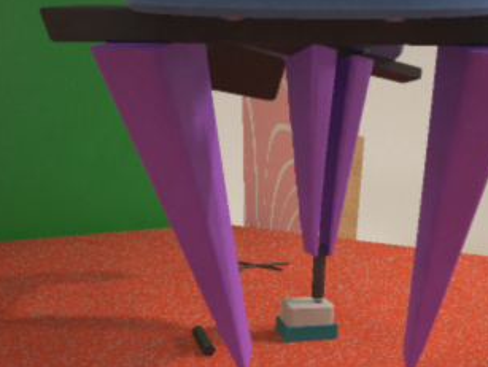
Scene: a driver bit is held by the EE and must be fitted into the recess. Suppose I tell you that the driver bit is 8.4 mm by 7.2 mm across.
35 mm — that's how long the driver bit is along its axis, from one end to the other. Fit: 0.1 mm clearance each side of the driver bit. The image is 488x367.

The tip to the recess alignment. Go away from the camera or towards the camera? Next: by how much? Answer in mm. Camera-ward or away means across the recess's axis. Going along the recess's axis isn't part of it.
Unclear from this view: probably between 10.0 mm towards and 6.0 mm away. A closer look or another angle would help.
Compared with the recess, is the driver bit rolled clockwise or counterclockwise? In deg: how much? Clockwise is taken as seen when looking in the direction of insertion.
Unclear from this view: somewhere between 6° clockwise and 52° counterclockwise. I'd look again from closer, or from another side.
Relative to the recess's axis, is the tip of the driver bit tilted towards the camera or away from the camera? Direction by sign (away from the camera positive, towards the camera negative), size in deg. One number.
0
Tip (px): (317, 298)
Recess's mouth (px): (317, 301)
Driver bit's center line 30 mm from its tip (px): (319, 252)
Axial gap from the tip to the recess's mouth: 2.2 mm
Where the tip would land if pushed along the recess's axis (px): (317, 301)
